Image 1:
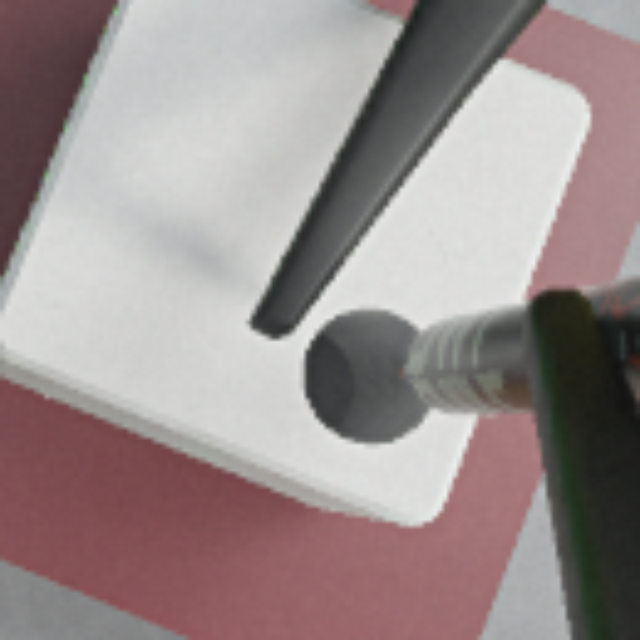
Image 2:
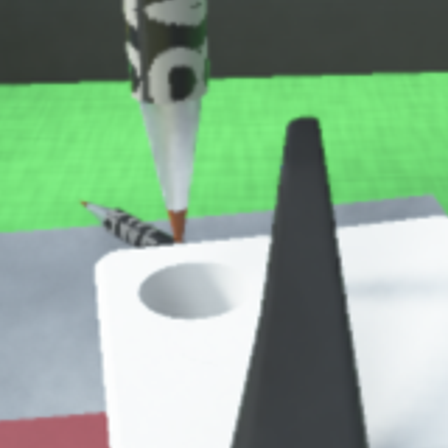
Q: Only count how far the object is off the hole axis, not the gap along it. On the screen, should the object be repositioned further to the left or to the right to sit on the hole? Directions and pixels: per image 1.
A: It should be repositioned further to the left.
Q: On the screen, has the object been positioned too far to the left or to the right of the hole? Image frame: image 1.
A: It has been positioned too far to the right.
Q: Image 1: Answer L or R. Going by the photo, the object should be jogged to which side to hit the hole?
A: L
